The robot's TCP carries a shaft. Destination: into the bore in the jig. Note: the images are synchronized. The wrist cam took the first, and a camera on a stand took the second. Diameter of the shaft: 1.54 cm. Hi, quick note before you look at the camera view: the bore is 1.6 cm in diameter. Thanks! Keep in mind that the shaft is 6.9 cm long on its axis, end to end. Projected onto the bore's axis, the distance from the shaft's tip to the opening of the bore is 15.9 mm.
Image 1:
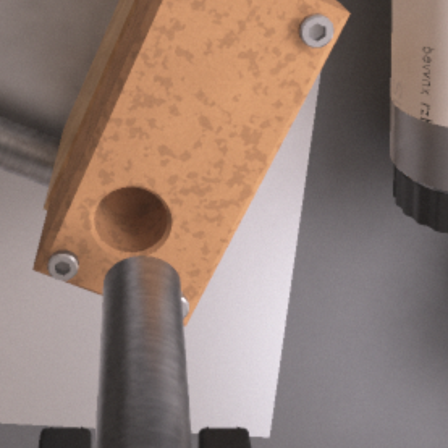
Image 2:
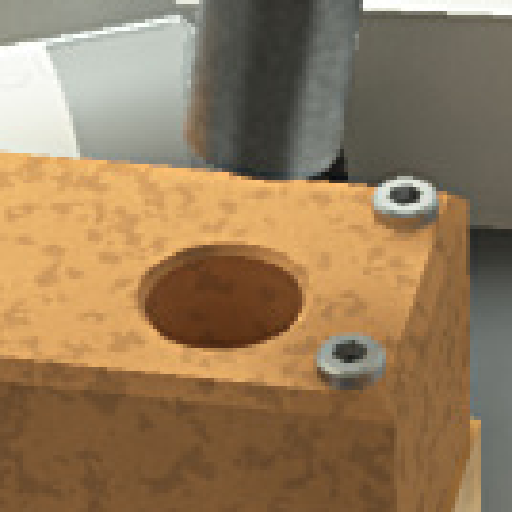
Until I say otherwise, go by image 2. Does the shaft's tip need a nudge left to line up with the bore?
Yes
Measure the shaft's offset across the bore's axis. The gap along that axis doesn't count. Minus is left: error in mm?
4.6 mm
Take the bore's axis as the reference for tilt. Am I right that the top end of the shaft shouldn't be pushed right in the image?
Yes
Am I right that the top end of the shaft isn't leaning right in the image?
No
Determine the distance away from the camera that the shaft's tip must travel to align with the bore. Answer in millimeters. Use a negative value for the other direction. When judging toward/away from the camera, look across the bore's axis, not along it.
-3.2
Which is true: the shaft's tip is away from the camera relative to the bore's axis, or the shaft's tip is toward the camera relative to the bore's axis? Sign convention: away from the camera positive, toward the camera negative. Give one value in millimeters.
3.2
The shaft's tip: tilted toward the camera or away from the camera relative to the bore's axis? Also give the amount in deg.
2° toward
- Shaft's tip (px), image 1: [142, 285]
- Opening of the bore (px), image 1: [130, 222]
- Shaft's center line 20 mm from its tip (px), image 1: [142, 369]
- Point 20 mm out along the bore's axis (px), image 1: [129, 275]
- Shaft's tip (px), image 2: [260, 137]
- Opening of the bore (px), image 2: [223, 295]
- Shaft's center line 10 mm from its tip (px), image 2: [274, 45]
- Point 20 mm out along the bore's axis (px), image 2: [212, 121]
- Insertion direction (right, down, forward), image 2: [0.04, 0.66, 0.75]
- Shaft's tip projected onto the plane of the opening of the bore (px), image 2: [268, 273]
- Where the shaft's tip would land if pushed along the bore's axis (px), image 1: [142, 242]
